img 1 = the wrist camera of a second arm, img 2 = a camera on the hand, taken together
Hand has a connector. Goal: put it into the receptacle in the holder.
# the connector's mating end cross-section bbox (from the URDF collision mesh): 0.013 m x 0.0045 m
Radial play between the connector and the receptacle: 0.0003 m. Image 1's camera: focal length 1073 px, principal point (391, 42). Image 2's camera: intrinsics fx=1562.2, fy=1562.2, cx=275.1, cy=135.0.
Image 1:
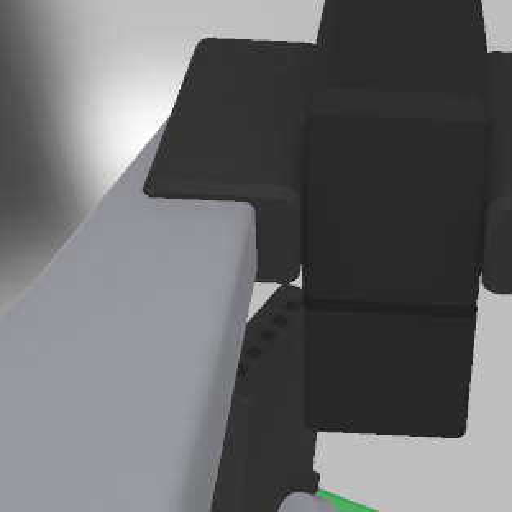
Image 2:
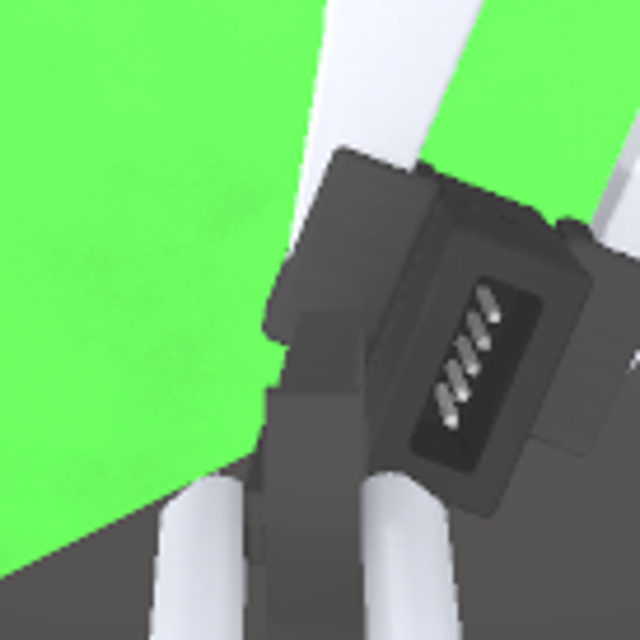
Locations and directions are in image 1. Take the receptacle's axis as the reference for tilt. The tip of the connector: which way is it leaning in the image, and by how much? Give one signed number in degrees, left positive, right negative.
-4°
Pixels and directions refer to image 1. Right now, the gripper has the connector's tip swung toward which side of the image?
Right
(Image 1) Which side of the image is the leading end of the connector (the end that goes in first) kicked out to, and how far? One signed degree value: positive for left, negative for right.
-4°
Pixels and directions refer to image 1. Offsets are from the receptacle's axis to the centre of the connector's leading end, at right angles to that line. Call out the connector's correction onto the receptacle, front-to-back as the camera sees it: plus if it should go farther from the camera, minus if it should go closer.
-5 mm
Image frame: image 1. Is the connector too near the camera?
No
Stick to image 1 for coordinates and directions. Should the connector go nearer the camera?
Yes
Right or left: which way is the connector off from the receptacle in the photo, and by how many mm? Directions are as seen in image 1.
Left, 9 mm
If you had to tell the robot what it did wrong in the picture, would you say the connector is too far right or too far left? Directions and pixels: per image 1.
I'd say it's too far left.
